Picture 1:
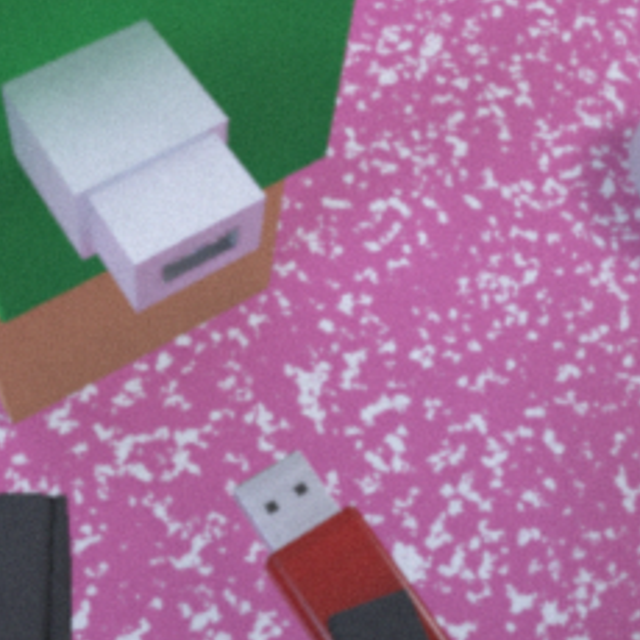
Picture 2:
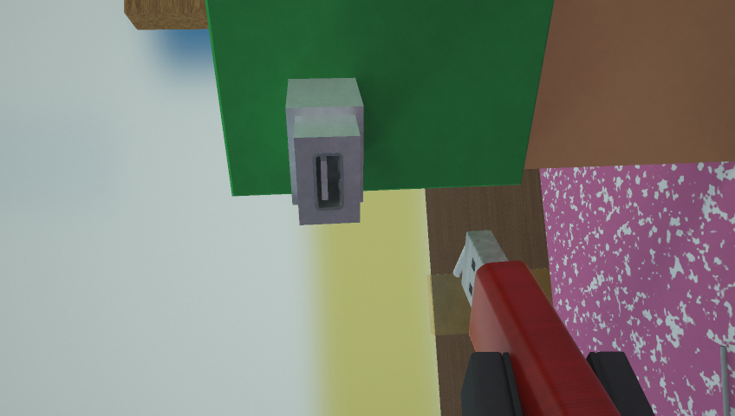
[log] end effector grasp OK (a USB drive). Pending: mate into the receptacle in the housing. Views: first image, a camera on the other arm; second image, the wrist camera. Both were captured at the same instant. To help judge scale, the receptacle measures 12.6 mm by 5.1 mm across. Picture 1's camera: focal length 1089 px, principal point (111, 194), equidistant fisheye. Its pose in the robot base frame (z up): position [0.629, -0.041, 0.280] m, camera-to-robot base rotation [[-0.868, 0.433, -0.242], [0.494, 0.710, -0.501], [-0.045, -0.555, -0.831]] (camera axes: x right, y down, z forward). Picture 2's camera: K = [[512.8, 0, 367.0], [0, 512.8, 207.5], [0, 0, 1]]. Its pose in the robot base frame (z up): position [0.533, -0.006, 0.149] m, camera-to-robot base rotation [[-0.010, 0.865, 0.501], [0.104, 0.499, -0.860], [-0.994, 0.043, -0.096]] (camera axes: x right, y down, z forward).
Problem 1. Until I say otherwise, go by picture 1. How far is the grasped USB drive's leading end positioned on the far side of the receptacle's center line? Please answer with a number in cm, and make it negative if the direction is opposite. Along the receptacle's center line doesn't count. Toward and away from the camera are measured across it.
+2.38
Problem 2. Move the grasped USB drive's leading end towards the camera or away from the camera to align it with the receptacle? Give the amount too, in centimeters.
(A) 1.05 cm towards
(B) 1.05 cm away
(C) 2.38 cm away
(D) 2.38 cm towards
D
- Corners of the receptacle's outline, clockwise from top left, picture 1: (162, 266), (238, 226), (236, 245), (162, 284)
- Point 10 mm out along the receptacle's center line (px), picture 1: (238, 308)
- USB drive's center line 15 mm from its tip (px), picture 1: (318, 551)
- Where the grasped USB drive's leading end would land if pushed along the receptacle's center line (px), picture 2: (443, 191)
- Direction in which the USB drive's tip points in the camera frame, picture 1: [-0.49, -0.71, 0.50]
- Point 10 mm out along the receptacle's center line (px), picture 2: (330, 205)
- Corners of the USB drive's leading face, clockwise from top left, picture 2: (466, 230), (490, 229), (484, 282), (460, 284)
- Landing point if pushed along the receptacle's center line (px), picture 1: (178, 345)
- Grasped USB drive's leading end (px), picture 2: (475, 257)
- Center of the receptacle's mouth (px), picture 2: (328, 182)
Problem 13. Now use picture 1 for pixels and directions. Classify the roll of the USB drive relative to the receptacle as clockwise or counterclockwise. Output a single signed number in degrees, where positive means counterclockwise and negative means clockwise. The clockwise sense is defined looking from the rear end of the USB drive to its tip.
+1
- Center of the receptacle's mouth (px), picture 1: (200, 255)
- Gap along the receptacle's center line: 2.57 cm
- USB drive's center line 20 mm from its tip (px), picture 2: (513, 334)
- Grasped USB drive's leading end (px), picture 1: (265, 472)
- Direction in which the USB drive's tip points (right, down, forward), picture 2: [-0.10, -0.50, 0.86]
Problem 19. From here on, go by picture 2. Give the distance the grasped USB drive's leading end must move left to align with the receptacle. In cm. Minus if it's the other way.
+2.38
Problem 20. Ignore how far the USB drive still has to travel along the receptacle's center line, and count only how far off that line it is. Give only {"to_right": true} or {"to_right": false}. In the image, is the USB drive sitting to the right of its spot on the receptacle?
{"to_right": true}
